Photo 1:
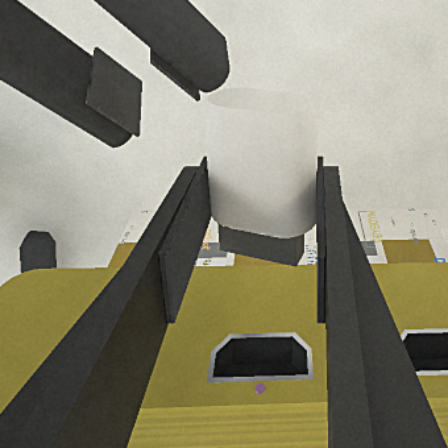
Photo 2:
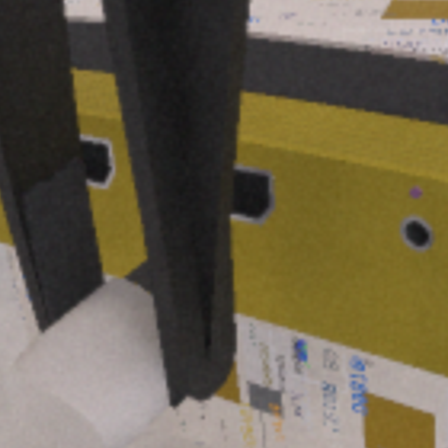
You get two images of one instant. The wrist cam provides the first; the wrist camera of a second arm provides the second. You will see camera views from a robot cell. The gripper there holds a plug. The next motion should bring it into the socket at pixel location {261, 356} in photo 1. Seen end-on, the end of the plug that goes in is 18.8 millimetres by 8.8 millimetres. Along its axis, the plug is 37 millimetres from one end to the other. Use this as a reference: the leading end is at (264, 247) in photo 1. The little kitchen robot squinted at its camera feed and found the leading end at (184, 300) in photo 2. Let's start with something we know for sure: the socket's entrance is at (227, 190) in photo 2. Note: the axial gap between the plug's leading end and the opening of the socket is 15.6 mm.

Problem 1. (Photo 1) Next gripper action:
Tilt the plug's tail end 3 degrees to the near side, pivoting on its leading end. Roll it 21 degrees counterclockwise, as seen from its tail end. Shift the plug 0.7 mm left and 15.7 mm to the near side. Then push it straight in.
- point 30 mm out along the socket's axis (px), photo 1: (261, 242)
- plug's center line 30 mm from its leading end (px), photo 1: (260, 129)
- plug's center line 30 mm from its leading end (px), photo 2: (78, 393)
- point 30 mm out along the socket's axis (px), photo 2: (119, 260)
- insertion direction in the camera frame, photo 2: [0.56, -0.51, 0.65]
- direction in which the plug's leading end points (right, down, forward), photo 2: [0.52, -0.56, 0.64]
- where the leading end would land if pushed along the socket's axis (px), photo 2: (235, 263)
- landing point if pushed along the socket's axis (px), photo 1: (264, 299)
